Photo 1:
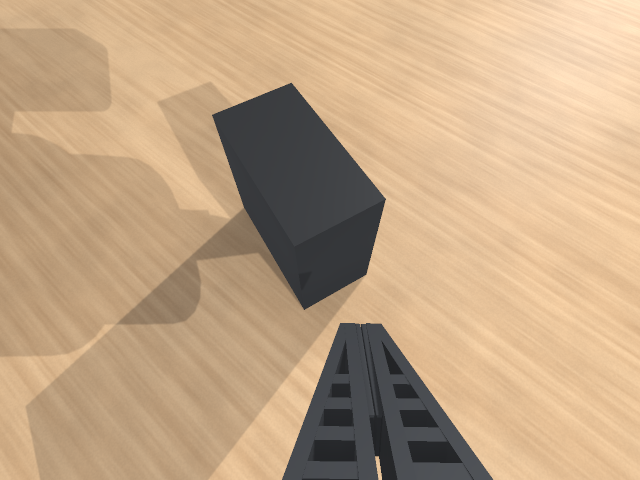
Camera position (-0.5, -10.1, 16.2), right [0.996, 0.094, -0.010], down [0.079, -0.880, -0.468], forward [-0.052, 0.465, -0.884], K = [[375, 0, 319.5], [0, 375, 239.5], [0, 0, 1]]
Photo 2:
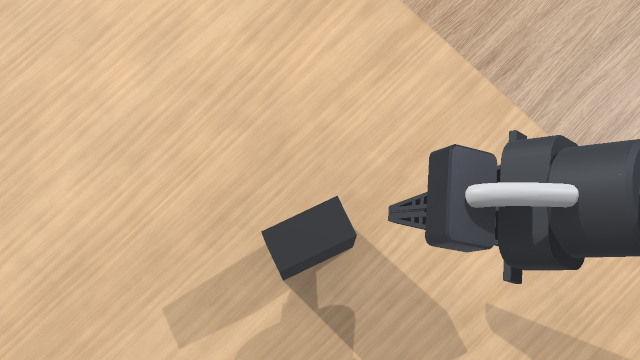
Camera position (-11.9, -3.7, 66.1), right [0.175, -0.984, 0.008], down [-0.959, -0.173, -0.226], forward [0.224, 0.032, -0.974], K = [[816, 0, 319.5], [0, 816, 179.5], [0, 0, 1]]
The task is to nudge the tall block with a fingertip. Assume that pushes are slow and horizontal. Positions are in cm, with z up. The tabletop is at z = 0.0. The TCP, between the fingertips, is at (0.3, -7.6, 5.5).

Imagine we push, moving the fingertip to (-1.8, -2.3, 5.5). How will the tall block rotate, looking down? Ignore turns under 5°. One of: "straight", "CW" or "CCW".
straight

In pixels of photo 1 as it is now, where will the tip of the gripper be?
(305, 182)

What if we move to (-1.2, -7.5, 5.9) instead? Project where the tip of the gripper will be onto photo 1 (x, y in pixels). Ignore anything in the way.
(305, 328)

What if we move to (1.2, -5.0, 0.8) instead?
(373, 307)

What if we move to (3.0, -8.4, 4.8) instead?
(449, 381)

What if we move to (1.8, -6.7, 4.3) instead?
(403, 325)
